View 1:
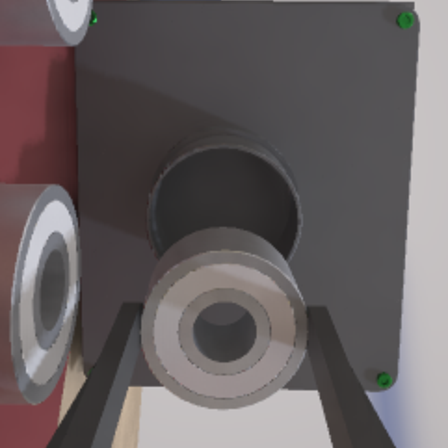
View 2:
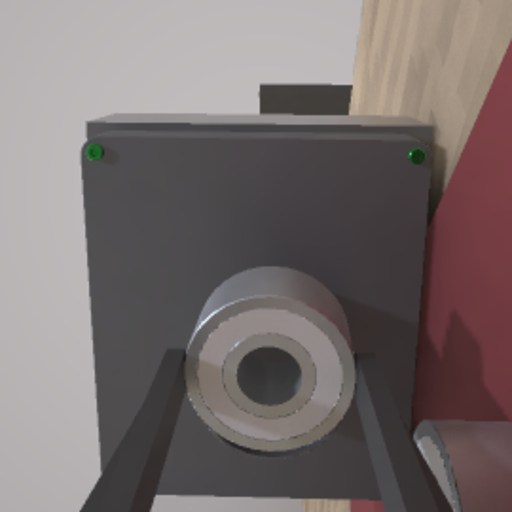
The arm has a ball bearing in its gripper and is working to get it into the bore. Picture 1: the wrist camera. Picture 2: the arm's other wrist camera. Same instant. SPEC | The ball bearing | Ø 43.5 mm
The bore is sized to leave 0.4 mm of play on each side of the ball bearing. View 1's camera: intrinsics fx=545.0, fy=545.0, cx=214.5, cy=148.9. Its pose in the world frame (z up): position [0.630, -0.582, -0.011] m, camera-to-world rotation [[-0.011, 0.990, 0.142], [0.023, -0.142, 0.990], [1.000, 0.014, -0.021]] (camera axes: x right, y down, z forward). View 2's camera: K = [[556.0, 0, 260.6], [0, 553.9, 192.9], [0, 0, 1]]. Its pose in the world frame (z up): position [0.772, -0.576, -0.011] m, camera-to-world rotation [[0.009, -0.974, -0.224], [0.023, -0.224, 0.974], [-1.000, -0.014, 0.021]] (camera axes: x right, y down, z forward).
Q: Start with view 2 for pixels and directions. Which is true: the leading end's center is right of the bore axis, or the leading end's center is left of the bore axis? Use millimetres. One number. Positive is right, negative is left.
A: 0.2
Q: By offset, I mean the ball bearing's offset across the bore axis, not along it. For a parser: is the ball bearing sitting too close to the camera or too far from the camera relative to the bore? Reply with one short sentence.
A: It is too close to the camera.
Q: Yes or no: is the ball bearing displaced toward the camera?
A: Yes
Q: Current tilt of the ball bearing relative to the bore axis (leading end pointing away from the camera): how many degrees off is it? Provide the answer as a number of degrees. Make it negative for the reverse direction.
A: 0.2
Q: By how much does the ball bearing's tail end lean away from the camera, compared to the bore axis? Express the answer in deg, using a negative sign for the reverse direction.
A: -0.2
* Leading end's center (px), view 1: (222, 298)
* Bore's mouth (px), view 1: (223, 221)
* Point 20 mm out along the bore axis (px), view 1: (222, 242)
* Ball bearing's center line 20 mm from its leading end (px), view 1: (224, 331)
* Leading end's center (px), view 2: (272, 337)
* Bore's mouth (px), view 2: (271, 394)
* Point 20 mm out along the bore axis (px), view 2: (271, 437)
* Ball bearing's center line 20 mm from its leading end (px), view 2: (269, 375)
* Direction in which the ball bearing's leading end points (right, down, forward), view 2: [0.07, -0.22, 0.97]
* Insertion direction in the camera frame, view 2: [0.02, -0.22, 0.97]
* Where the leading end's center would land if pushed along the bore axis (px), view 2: (272, 328)
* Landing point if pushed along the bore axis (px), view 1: (222, 291)
